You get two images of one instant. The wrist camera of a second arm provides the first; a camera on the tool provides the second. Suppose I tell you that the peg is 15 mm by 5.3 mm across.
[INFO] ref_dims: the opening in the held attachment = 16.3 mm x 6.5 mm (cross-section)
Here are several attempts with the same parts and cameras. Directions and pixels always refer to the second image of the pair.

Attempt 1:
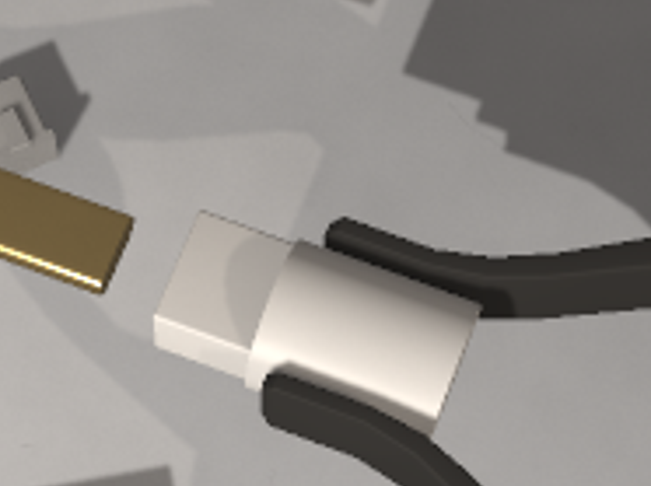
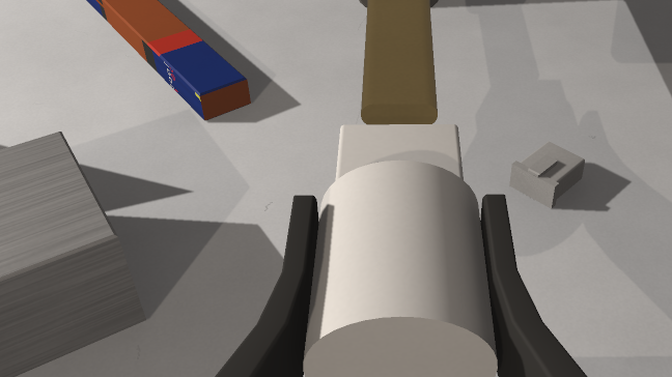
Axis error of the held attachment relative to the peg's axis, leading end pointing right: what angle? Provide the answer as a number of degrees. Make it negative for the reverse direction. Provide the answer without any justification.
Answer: 0.0
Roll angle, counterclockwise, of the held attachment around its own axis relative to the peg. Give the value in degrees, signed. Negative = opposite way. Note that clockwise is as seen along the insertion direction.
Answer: 0.0
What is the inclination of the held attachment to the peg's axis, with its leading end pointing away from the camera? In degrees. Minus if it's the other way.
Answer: 0.0
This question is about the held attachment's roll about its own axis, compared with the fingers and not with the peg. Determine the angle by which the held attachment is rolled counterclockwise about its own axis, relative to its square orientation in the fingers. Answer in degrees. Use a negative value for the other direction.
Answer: 0.0
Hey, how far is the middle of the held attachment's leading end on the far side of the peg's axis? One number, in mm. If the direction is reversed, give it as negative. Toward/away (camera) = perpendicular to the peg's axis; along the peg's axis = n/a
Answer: 0.0
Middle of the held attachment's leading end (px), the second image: (399, 149)
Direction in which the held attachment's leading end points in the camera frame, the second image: [-0.02, -0.66, 0.75]
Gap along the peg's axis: 10.8 mm

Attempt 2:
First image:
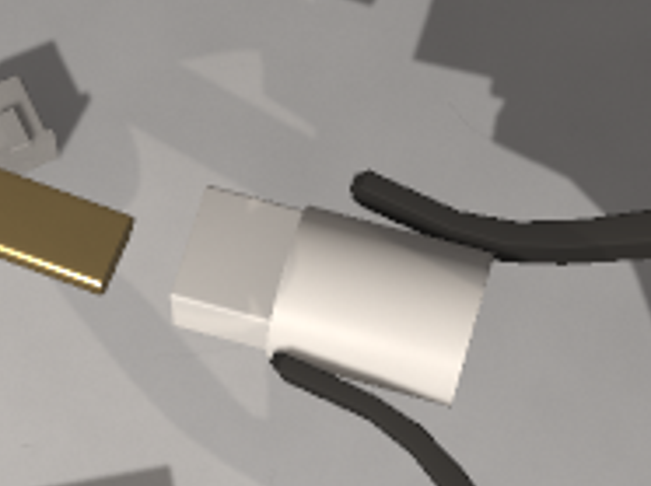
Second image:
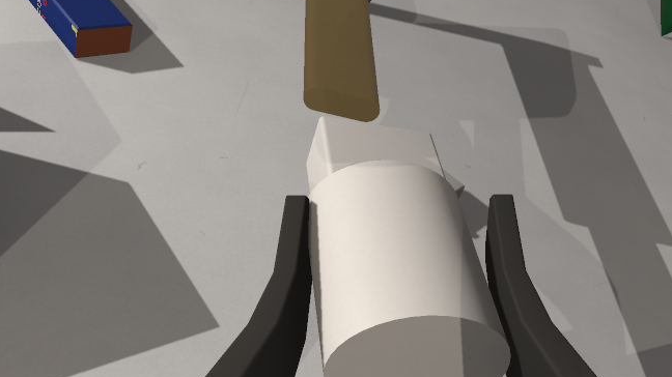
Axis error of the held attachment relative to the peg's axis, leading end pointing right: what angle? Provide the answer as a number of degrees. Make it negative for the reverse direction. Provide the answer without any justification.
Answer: -5.0
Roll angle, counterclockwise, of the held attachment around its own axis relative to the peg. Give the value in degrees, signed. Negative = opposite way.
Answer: +1.6
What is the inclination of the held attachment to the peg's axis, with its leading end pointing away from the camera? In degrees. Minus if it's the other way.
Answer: -0.4
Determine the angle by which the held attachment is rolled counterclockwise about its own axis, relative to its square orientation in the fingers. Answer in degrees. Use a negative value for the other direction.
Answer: -17.8
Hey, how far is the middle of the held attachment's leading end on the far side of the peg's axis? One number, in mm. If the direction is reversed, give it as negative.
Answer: +2.4
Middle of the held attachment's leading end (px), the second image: (368, 148)
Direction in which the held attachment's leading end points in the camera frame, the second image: [-0.18, -0.66, 0.73]
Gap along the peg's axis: 11.1 mm

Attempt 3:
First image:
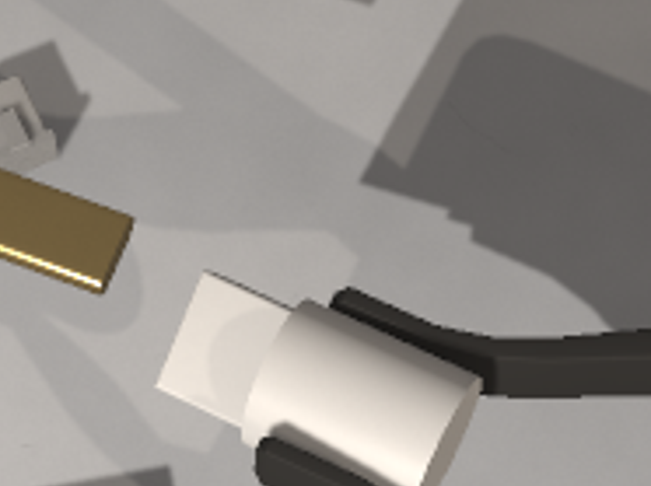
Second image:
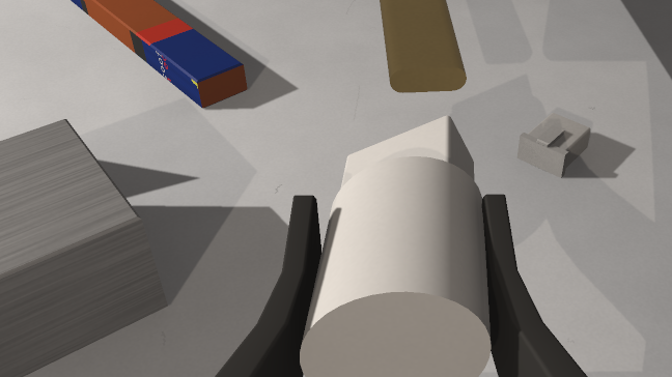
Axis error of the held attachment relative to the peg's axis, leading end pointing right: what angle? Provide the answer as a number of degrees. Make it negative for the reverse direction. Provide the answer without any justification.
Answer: +6.6
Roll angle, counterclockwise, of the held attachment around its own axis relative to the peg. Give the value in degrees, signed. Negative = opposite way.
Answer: +26.4
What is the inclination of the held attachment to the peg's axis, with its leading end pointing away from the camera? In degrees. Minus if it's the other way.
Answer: +6.9
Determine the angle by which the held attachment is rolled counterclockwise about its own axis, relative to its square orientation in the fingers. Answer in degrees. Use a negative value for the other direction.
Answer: +26.4
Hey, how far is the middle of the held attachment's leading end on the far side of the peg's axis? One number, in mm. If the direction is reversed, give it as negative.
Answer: +6.9
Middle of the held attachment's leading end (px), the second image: (410, 159)
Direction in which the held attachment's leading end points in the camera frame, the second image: [0.04, -0.58, 0.82]
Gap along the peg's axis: 14.8 mm

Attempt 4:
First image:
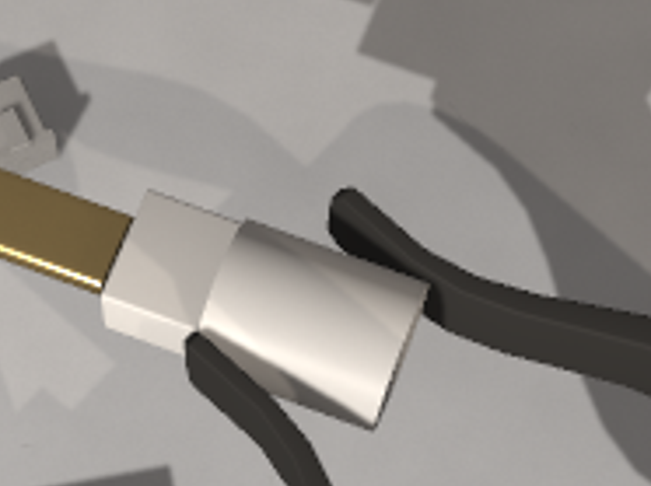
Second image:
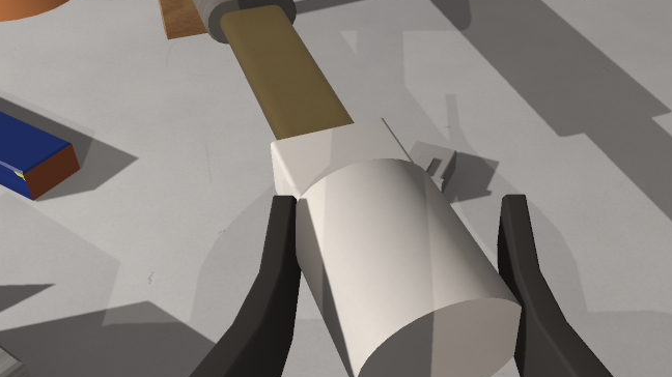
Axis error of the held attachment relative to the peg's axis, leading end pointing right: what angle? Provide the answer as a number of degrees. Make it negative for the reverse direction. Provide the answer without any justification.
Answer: -0.2
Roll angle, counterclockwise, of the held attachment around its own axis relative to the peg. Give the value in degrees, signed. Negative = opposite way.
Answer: 0.0
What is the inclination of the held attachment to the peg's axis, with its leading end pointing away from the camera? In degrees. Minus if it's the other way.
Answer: -0.1
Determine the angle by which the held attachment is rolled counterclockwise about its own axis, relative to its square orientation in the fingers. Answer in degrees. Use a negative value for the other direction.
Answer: -1.4
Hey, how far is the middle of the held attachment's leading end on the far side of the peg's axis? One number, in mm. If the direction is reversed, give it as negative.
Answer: -0.4
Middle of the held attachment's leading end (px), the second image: (329, 153)
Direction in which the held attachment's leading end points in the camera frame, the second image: [-0.40, -0.61, 0.68]
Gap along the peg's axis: 1.5 mm
